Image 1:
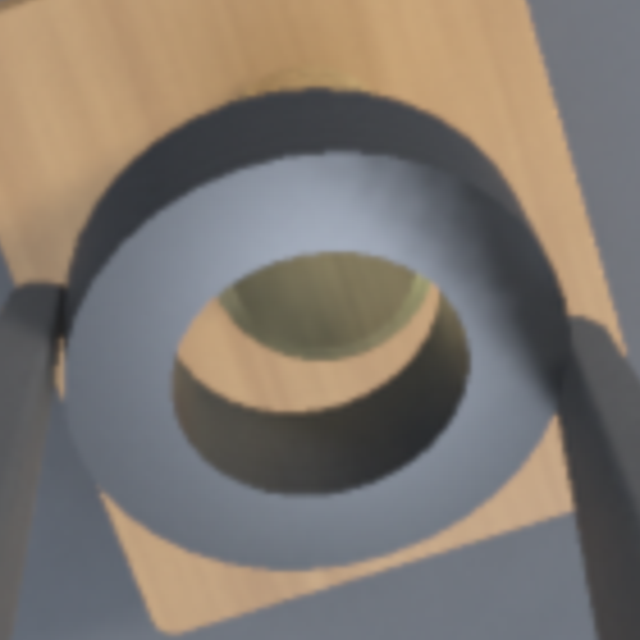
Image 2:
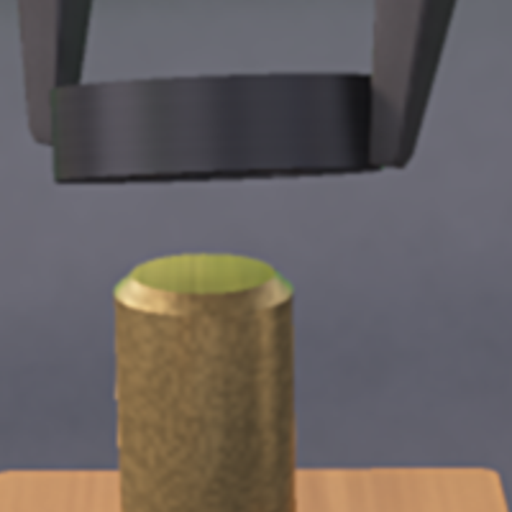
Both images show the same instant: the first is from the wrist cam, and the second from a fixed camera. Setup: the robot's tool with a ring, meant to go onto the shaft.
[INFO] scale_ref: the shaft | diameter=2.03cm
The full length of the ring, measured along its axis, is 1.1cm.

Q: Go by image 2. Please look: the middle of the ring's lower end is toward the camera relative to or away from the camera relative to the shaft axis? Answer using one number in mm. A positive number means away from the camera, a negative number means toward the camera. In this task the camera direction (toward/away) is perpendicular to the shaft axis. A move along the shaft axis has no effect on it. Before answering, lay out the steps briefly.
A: Image 2: leading end at [217, 177], shaft at [202, 273]
Image 1: leading end at [303, 300], shaft at [323, 259]
Let g be the gap along the axis, d the offset away from image 2's camera, and s the offset to the right in image 2
s ≈ 1.9 mm
In image 2 it looks 10.9 mm out along the axis: 0.96 g + 0.28 d = 10.9
In image 1 it looks 2.9 mm out along the axis: 0.3 g + 0.94 d + 0.18 s = 2.9
Solving: g = 11.6 mm, d = -1.0 mm
So: -1.0

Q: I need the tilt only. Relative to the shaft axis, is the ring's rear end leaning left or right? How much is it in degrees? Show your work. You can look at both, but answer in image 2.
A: Leading end at [217, 177]
10 mm back along its center line: [213, 89]
If it were straight, that would be at [215, 91]
The difference has a component of 1.7 px left
At about 8.93 px/mm, that's 1.7 / 8.93 = 0.2 mm
Its rear end leans asin(0.2 / 10) = 1° that way, so its leading end points right
So: Left, 1 degree

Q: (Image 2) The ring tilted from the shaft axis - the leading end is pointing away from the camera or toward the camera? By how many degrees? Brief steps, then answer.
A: If it were straight, the ring would be seen about 75° from end-on
It's seen about 91° from end-on
Its rear end leans 91 - 75 = 16° away from the camera, so its leading end points toward the camera
So: Toward, 16 degrees

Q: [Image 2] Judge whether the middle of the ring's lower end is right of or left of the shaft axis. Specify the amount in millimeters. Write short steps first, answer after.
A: Leading end at [217, 177], shaft at [202, 273]
Gap along the axis ≈ 11.6 mm
Pushed straight on, it lands at [219, 275]
Its miss has a component of 16.3 px right
Scale that way ≈ 8.83 px/mm
Offset = 16.3 / 8.83 = 1.8 mm
So: Right, 1.8 mm

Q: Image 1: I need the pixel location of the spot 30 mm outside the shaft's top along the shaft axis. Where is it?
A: [341, 392]

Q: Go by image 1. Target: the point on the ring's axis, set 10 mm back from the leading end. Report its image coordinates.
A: [321, 375]

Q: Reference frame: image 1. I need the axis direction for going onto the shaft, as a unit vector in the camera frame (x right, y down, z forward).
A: [-0.03, -0.27, 0.96]

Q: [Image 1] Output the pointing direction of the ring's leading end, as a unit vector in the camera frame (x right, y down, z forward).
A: [-0.14, -0.50, 0.85]

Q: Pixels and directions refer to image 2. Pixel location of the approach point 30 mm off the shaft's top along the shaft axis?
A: [197, 17]

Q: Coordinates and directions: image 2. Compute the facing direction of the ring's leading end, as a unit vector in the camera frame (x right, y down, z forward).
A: [0.03, 1.00, -0.04]

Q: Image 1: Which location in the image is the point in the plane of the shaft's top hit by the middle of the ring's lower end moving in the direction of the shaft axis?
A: [299, 256]

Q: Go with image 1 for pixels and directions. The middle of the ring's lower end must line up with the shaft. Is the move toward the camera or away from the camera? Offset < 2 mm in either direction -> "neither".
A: neither

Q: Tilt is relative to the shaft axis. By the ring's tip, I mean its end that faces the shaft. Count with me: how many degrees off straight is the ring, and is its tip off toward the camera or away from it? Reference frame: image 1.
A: 15 degrees, toward the camera.

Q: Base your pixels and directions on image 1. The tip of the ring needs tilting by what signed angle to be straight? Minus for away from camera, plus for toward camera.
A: -15°
